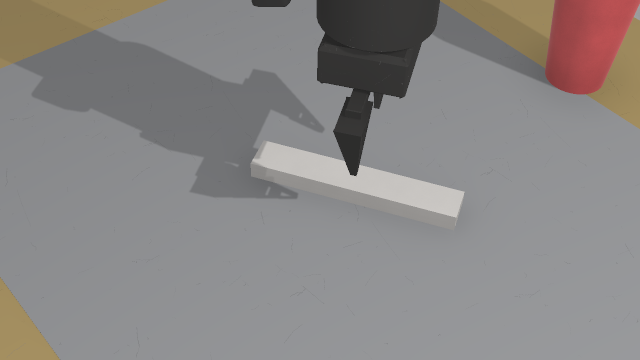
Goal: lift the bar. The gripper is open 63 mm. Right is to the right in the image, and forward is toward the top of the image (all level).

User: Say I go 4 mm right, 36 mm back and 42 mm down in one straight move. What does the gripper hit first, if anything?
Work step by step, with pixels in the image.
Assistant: Path of the gripper's tip: (366, 138) to (370, 220)
Height above the table: 46 mm to 4 mm
After 44 mm, a finger hits the bar at (377, 169).
Answer: The bar
